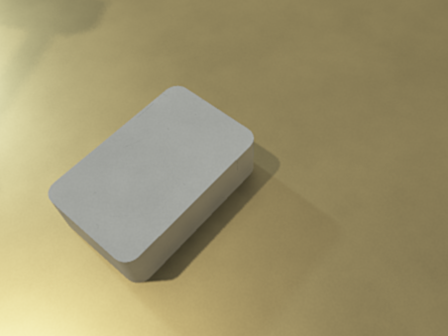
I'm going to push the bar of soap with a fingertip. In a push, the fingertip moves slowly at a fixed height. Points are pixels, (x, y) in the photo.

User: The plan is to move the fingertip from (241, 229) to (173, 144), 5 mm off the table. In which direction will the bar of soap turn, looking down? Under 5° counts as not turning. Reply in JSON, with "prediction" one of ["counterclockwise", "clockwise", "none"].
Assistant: {"prediction": "counterclockwise"}

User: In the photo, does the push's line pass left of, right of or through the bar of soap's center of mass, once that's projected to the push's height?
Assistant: Right of it

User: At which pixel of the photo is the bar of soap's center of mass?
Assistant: (158, 178)
